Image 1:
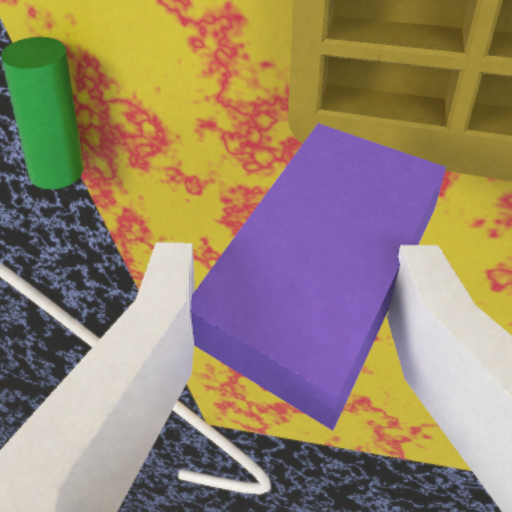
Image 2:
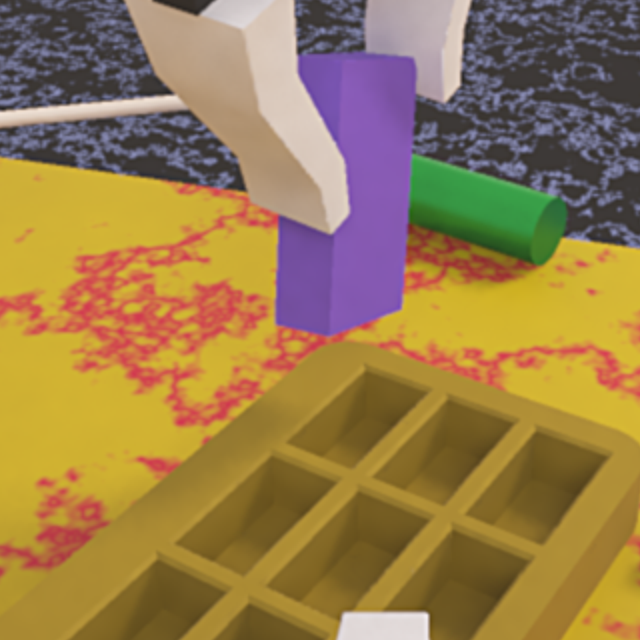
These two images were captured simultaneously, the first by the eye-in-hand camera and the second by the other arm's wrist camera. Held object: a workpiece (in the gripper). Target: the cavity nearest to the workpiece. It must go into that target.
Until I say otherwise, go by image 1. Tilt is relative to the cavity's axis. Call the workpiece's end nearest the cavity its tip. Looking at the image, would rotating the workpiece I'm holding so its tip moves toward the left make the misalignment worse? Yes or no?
No

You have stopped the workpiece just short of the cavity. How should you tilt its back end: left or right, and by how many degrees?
Right, 17°

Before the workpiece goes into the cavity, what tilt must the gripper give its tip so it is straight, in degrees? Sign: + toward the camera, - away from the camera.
-6°

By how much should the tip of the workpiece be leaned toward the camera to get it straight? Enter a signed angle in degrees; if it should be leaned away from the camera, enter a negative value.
-6°

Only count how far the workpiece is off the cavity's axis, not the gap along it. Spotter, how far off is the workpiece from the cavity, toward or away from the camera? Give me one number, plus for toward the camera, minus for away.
-5 mm

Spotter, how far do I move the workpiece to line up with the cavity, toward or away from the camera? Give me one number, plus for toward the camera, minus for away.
+5 mm
